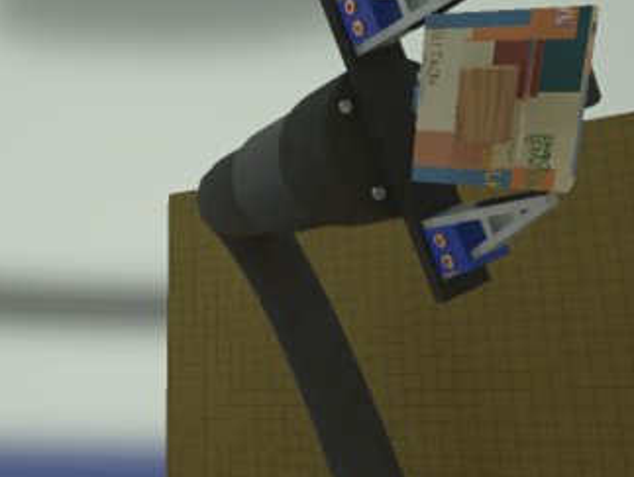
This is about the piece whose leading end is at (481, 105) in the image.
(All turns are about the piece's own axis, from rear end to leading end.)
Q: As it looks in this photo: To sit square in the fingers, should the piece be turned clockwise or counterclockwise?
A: counterclockwise

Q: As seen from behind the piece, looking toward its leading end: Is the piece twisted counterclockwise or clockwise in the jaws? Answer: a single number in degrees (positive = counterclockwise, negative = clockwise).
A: 24

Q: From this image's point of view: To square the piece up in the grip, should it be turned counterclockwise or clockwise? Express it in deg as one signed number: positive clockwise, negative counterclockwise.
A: -24

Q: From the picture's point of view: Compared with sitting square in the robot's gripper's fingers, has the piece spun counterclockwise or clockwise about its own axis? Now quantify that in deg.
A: 24° clockwise
